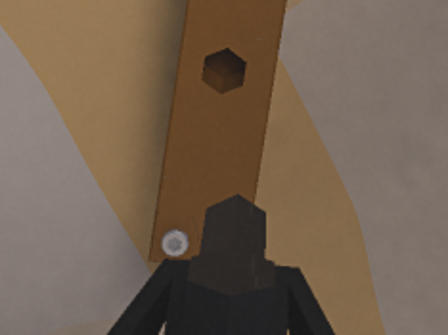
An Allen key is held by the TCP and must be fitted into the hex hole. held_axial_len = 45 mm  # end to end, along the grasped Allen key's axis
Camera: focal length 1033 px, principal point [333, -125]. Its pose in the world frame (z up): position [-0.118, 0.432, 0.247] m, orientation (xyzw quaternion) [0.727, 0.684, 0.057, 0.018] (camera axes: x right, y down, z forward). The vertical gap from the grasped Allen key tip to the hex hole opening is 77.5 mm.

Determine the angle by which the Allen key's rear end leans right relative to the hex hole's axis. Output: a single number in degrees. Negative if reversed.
0
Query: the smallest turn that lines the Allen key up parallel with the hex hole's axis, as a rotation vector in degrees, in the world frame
[0, 0, 0]
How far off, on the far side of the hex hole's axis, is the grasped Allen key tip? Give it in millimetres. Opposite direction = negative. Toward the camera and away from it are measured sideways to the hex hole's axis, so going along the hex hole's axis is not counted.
-2.6
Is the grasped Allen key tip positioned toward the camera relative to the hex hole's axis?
Yes
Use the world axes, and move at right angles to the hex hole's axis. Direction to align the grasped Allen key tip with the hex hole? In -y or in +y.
-y
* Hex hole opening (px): [224, 71]
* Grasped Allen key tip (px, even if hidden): [234, 225]
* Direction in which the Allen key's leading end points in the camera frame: [-0.06, -0.10, 0.99]
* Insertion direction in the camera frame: [-0.06, -0.10, 0.99]
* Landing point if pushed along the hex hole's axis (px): [248, 61]
